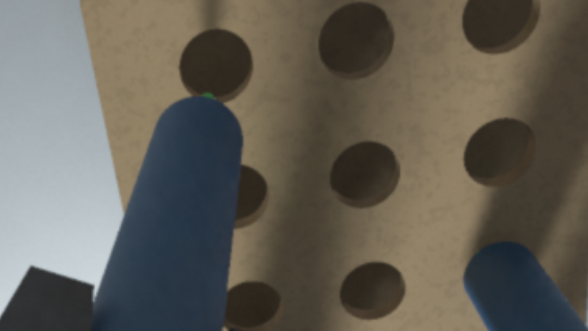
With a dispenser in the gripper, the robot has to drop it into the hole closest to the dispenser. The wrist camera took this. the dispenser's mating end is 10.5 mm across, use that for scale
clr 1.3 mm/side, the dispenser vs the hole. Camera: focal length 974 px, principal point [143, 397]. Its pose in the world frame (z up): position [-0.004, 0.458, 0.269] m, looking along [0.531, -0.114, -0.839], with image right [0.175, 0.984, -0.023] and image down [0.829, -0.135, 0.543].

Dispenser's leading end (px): [207, 98]
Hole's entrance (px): [216, 67]
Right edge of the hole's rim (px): [253, 61]
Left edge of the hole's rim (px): [179, 73]
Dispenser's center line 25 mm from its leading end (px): [196, 145]
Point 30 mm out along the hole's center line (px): [224, 118]
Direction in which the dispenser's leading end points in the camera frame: [0.12, -0.55, 0.83]
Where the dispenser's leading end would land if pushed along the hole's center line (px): [206, 92]

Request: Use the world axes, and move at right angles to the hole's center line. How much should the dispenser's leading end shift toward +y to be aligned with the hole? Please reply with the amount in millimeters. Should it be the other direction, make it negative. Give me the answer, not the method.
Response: 2.2

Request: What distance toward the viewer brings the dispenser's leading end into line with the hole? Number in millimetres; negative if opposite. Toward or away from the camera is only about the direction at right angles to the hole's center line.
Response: 4.1

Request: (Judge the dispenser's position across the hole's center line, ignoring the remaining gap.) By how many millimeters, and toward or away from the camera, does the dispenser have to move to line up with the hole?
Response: 4.1 mm toward the camera.

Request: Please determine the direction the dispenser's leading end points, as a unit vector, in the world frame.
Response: [0.01, 0.10, -1.00]

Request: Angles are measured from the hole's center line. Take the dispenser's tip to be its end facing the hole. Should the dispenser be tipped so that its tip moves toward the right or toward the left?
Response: Its tip should move toward the left.

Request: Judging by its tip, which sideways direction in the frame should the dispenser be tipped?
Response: Left

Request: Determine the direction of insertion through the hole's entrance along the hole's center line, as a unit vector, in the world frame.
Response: [0.00, 0.00, -1.00]
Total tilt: 6 degrees
